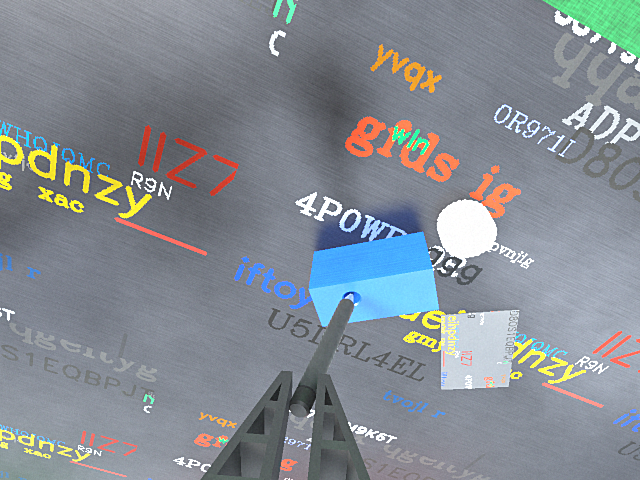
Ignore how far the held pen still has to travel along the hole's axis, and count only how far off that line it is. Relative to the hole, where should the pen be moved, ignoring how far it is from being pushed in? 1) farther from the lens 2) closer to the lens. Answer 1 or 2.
1

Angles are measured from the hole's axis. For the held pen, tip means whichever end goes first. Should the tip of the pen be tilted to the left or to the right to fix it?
The tip should be tilted to the left.

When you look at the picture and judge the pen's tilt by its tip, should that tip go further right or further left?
The tip should go further left.

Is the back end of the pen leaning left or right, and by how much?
Left, 13°

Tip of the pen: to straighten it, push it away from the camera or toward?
Toward
